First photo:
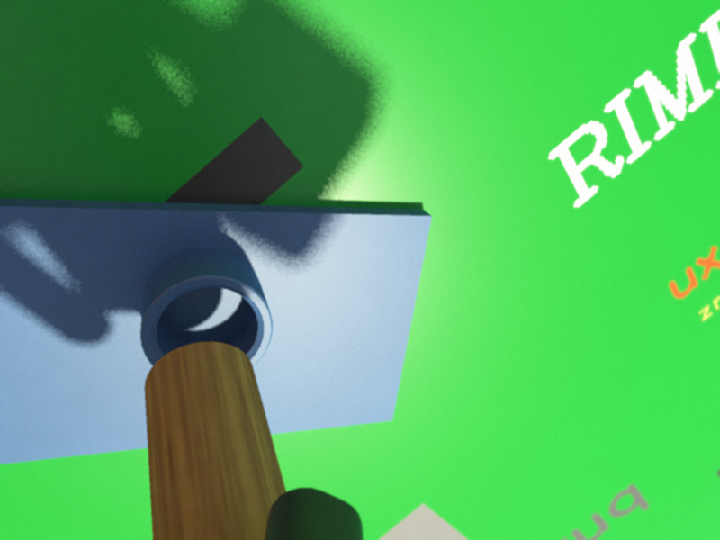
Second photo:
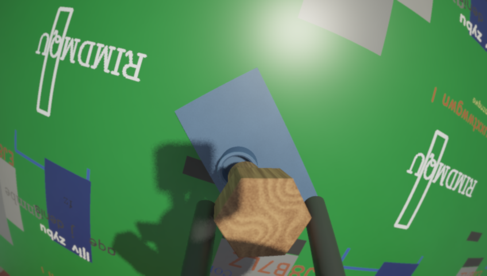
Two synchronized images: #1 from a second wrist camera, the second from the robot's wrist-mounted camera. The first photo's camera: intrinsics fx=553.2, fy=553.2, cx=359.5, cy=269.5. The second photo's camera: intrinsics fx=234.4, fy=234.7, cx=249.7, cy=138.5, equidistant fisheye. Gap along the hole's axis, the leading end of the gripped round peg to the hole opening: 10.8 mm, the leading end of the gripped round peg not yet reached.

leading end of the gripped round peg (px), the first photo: (201, 381)
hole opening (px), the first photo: (209, 334)
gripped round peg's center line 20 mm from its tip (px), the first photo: (214, 466)
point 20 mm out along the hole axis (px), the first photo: (217, 391)
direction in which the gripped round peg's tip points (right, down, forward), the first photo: [-0.33, -0.57, 0.75]
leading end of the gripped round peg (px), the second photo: (244, 178)
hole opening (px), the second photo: (237, 171)
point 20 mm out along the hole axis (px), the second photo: (236, 183)
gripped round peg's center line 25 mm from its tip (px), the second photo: (250, 190)
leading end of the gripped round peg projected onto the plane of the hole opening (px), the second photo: (245, 172)
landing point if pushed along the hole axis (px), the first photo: (197, 351)
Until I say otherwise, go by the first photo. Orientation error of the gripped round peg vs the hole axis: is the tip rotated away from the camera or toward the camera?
toward
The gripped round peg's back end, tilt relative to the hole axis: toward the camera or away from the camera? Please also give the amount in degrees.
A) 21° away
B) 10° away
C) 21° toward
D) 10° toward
B
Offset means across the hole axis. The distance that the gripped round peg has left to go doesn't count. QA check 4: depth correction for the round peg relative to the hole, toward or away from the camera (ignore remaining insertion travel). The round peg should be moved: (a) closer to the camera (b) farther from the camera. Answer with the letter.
a
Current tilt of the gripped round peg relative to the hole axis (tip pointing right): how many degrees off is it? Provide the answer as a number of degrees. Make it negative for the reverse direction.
-2
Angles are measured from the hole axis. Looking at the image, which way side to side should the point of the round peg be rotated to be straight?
Right
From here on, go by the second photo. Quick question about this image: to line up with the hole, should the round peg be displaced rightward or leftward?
It should be displaced leftward.
